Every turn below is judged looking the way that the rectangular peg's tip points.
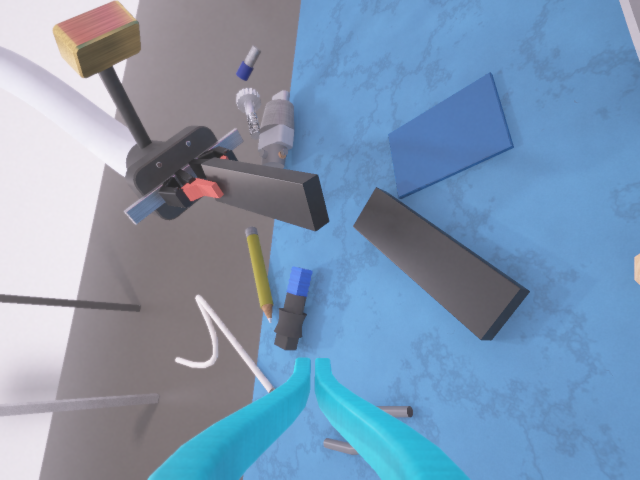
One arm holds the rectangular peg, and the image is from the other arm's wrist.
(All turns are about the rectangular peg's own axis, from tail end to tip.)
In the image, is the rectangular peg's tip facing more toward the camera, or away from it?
Toward
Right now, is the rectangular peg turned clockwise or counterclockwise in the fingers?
Counterclockwise
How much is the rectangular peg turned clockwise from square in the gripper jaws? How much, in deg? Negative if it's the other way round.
-11
